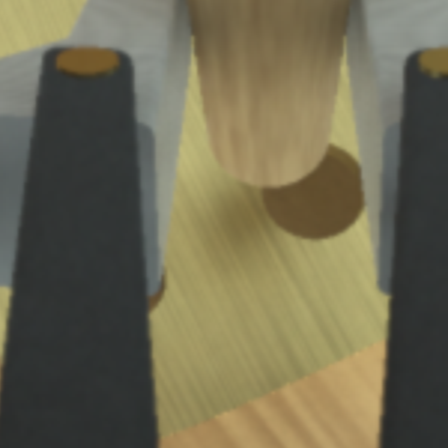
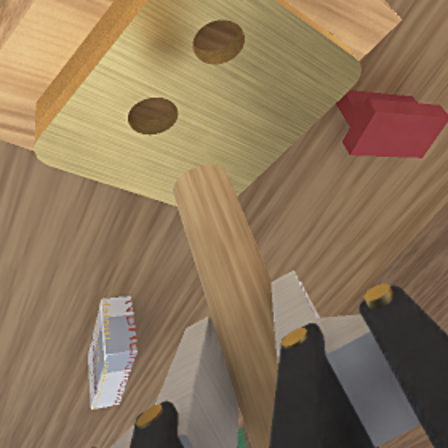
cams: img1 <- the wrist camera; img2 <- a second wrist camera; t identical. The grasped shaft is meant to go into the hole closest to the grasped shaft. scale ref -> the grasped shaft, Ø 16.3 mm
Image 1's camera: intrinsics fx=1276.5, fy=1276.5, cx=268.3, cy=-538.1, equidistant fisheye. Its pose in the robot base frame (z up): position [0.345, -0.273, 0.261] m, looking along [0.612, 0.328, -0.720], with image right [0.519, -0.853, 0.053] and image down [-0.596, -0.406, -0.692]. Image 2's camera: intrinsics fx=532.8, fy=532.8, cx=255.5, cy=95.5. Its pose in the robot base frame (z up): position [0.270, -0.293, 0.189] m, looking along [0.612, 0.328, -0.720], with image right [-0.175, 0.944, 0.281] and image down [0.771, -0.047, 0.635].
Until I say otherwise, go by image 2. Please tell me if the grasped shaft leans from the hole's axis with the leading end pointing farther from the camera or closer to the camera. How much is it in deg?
Closer, 1.4°

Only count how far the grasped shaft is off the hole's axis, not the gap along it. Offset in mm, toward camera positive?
1 mm

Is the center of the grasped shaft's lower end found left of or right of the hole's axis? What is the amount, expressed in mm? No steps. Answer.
Right, 9 mm

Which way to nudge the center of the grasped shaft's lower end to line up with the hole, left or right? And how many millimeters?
Left, 9 mm

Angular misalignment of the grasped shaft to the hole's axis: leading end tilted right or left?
Left

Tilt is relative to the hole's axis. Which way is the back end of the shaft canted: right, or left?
It's canted right.

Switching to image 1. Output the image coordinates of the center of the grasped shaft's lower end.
(268, 129)

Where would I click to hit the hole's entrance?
(314, 190)

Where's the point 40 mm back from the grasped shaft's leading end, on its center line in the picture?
(268, 25)

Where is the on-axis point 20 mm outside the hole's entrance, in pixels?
(326, 163)

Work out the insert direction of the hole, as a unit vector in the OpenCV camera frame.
[-0.05, 0.69, 0.72]

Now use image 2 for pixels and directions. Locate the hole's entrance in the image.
(153, 116)

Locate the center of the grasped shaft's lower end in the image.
(200, 184)

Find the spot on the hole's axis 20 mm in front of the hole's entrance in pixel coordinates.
(162, 160)

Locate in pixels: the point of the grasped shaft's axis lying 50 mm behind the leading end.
(262, 354)

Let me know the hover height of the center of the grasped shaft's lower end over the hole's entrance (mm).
34 mm

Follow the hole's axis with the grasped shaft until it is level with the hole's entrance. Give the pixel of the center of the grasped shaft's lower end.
(179, 107)

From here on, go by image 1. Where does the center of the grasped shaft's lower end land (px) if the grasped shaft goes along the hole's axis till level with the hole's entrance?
(257, 179)
